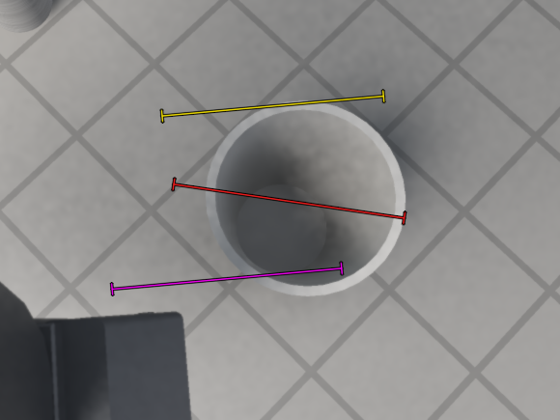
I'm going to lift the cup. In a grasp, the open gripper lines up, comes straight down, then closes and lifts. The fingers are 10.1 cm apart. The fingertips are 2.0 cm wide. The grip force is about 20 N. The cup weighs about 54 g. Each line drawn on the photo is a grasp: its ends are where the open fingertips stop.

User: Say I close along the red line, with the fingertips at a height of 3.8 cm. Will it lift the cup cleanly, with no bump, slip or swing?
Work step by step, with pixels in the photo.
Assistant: Open fingertips: [173, 184] and [404, 218]
Way in: clear.
The fingers overlap it by 4.2 cm from their tips.
Width at the pads: 6.7 cm
Once gripped, the pads press on it head-on.
Weight: about 54 g
Center of mass: [290, 216], 0.7 cm horizontally from the middle of where it's gripped
The pads can hold that.
Answer: Yes
